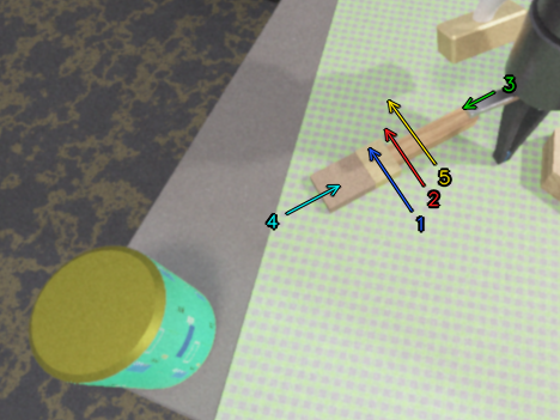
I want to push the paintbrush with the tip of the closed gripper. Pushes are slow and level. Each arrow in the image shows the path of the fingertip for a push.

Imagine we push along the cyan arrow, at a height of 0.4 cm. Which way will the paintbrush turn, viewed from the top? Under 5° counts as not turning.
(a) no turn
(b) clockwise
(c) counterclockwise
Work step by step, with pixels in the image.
The push goes from (286, 213) to (338, 186).
In the image, it goes mostly right.
The center of mass is at (390, 157).
The push's line passes through the center of mass.
Pushing right, through the center of mass, slides it with almost no turn.
Answer: a
